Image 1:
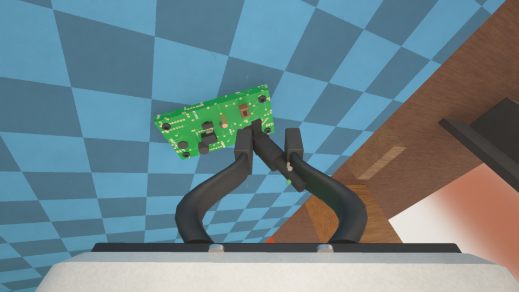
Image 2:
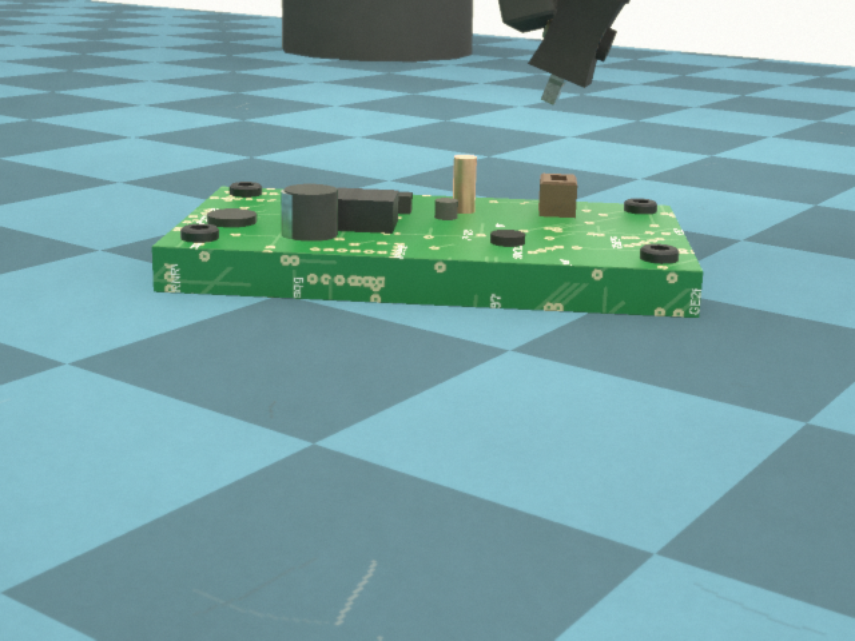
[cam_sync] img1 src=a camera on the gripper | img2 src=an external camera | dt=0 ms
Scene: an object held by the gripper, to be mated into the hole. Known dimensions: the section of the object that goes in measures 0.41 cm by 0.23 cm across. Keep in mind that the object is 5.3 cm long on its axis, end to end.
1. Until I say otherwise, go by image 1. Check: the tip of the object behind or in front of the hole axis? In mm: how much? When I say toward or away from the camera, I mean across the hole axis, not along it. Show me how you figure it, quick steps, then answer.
Image 1: tip at (246, 128), hole at (245, 113)
Image 2: tip at (548, 101), hole at (558, 177)
Let g be the gap along the axis, d the offset away from image 1's camera, and s the offset to the right in image 1
s ≈ -2.4 mm
In image 1 it looks 9.0 mm out along the axis: 0.66 g + 0.75 d + 0.01 s = 9.0
In image 2 it looks 11.9 mm out along the axis: 0.98 g - 0.19 d + 0.01 s = 11.9
Solving: g = 12.4 mm, d = 1.1 mm
=> 1.1 mm behind
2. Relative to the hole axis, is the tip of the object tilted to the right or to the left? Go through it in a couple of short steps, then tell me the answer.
Tip at (246, 128)
50 mm back along its center line: (298, 183)
If it were straight, that would be at (267, 198)
The difference has a component of 34.5 px to the right
At about 2.02 px/mm, that's 34.5 / 2.02 = 17.1 mm
Its tail end leans asin(17.1 / 50) = 20° that way, so its tip points to the left
=> left
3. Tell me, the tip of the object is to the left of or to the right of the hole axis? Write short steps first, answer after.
Tip at (246, 128), hole at (245, 113)
Gap along the axis ≈ 12.3 mm
Pushed straight in, it lands at (242, 115)
Its miss has a component of 3.5 px to the left
Scale that way ≈ 1.5 px/mm
Offset = 3.5 / 1.5 = 2.3 mm
=> left
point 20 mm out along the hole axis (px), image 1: (252, 134)
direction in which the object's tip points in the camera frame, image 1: [-0.57, -0.60, 0.57]
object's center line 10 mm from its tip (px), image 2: (574, 41)
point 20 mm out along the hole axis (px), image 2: (566, 51)
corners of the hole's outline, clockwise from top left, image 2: (550, 174), (566, 175), (567, 180), (551, 180)
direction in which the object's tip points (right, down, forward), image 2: [-0.37, 0.88, 0.31]
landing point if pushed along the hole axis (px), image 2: (544, 178)
